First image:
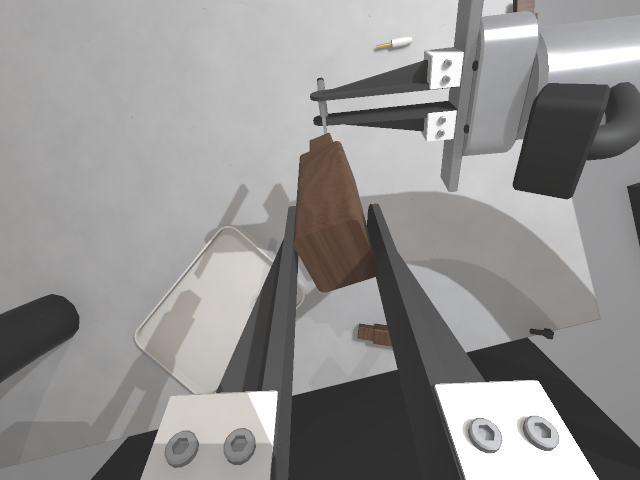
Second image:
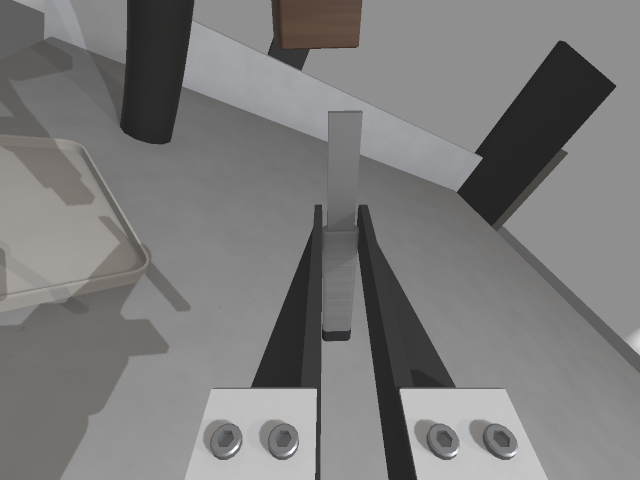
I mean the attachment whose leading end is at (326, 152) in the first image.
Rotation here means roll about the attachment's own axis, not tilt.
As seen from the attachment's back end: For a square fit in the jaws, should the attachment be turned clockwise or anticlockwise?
clockwise
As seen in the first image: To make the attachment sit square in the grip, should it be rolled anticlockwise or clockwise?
clockwise
